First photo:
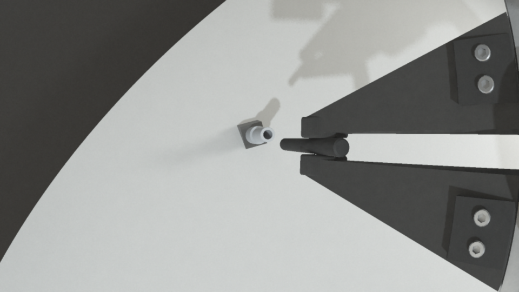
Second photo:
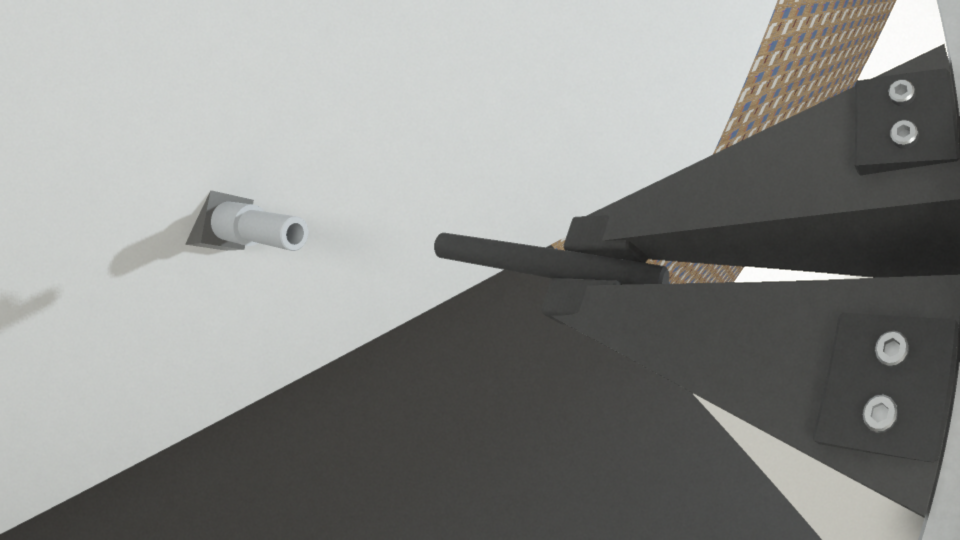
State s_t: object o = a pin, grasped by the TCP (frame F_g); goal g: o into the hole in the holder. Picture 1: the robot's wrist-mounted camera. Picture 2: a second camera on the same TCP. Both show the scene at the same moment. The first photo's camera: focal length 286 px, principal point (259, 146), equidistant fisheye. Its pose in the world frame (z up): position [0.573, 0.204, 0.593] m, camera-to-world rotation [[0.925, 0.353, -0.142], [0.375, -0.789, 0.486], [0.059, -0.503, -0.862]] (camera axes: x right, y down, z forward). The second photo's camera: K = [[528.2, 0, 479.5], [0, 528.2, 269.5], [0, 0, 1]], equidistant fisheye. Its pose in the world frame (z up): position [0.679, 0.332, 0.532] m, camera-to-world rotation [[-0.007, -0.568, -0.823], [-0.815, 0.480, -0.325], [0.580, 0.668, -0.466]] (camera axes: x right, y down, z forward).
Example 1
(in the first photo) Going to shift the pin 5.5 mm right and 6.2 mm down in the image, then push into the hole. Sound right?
Not yet. That move goes the wrong way. Move the pin 5.5 mm right and 6.2 mm up in the image. Then push it straight in.
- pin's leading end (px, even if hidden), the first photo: (285, 144)
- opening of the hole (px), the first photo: (267, 134)
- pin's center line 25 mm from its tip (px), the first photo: (302, 145)
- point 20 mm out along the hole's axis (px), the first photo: (275, 134)
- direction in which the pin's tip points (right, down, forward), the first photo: [-0.25, -0.03, 0.97]
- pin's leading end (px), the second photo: (440, 245)
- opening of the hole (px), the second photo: (295, 233)
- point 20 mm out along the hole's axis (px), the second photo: (331, 240)
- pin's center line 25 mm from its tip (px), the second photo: (517, 257)
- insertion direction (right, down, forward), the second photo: [-0.81, -0.16, 0.56]
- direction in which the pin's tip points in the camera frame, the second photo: [-0.81, -0.15, 0.57]
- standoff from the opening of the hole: 58.1 mm
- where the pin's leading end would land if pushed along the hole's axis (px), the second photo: (313, 223)
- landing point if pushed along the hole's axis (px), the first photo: (260, 142)
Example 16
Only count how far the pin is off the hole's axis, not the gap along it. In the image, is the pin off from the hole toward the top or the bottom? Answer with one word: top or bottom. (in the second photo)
top
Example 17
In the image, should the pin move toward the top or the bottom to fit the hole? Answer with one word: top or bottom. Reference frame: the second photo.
bottom
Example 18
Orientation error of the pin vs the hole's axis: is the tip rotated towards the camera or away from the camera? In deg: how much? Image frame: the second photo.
1° away
